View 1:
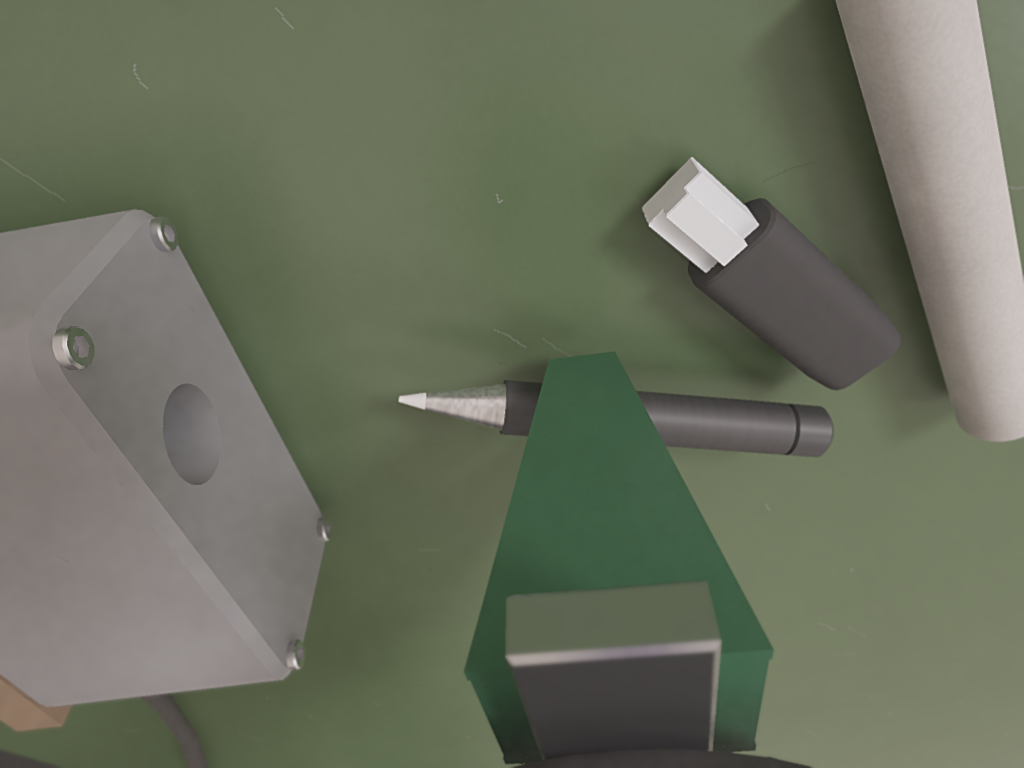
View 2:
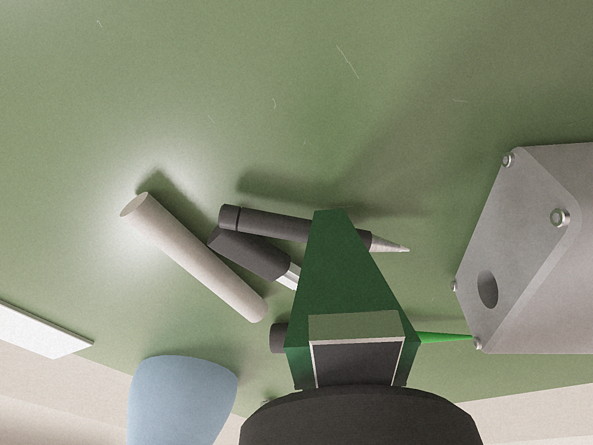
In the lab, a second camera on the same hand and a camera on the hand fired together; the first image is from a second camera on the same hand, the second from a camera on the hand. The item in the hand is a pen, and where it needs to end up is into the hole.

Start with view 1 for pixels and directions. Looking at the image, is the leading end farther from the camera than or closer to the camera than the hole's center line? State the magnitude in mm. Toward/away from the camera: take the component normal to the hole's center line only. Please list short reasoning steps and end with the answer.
View 1: leading end at (399, 399), hole at (193, 434)
View 2: leading end at (409, 250), hole at (487, 288)
Let g be the gap along the axis, d the offset away from view 1's camera, and s the offset downward in view 1
s ≈ -0.8 mm
In view 1 it looks 36.4 mm out along the axis: 0.87 g + 0.5 d = 36.4
In view 2 it looks -17.9 mm across the axis (down is positive): -1.0 d + 0.09 s = -17.9
Solving: g = 31.6 mm, d = 17.8 mm
=> Farther, 17.8 mm
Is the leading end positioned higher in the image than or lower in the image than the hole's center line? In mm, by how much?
Higher, 0.8 mm
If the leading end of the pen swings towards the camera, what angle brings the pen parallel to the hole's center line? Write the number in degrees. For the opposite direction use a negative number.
-11
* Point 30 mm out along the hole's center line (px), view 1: (363, 408)
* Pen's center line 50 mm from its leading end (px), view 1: (648, 418)
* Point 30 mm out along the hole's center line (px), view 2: (416, 289)
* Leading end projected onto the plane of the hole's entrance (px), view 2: (481, 247)
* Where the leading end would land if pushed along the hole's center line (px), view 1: (242, 422)
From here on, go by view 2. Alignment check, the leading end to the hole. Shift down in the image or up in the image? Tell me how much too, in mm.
Down, 17.9 mm
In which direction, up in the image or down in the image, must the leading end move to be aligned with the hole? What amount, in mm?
Down, 17.9 mm
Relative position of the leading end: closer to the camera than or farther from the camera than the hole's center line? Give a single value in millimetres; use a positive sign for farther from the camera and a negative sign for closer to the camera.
0.4
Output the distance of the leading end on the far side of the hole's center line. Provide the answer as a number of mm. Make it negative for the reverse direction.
0.4
